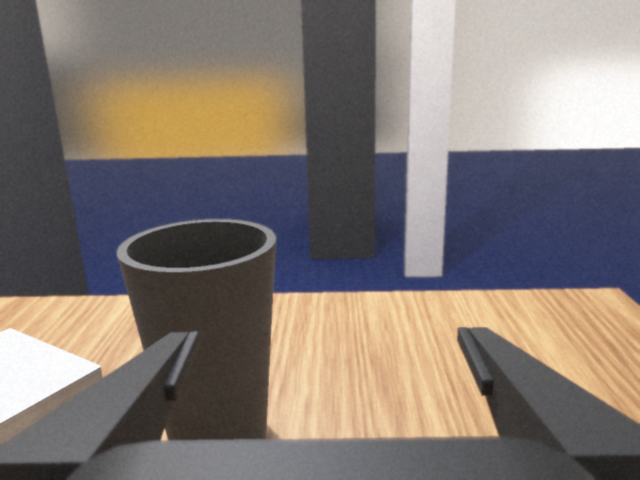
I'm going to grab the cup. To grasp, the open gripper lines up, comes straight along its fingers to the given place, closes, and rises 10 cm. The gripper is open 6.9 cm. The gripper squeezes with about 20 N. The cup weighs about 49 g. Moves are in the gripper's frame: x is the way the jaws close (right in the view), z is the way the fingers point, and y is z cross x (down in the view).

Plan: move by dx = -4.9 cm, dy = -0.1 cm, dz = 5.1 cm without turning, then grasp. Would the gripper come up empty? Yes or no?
Yes
